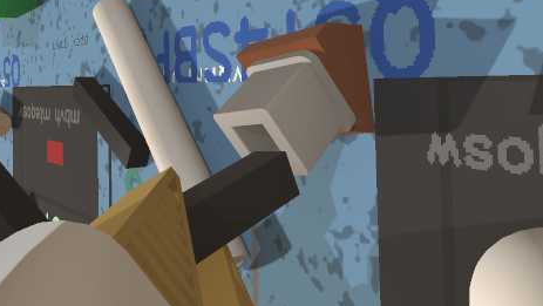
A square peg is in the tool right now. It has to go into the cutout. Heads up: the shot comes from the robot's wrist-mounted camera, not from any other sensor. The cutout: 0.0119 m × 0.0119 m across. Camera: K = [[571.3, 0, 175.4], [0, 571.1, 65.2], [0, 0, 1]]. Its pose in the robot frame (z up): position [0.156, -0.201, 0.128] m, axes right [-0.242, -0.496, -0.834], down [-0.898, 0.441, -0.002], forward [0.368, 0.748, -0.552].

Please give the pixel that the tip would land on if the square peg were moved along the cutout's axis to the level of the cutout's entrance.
[299, 142]
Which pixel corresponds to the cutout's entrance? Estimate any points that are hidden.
[258, 143]
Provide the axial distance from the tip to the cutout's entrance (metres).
0.0103
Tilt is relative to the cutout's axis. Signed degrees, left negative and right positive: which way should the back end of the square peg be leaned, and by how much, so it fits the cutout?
+15.7°
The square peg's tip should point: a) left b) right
a
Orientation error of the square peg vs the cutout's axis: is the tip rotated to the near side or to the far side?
Far side
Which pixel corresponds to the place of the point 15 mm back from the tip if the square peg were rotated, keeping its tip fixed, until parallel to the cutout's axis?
[240, 218]
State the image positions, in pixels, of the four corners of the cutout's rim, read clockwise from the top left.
[232, 127], [261, 124], [286, 160], [255, 161]
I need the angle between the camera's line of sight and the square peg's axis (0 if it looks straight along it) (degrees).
52.0
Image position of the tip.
[277, 171]
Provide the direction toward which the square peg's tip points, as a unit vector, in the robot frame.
[0.30, -0.10, -0.95]
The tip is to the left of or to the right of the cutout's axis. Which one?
Right
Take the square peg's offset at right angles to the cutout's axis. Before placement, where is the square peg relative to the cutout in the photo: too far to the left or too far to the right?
It's too far to the right.
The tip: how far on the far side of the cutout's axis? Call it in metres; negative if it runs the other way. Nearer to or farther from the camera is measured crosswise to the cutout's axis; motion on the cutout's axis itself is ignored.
-0.0125
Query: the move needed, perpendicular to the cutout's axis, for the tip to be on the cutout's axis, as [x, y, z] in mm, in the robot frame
[4.7, 13.9, 0.2]
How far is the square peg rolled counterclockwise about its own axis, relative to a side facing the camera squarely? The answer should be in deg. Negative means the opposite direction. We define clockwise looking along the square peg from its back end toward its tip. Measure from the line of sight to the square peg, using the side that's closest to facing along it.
-22.2
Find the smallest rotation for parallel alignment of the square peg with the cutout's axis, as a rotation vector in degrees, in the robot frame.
[-5, -17, 0]
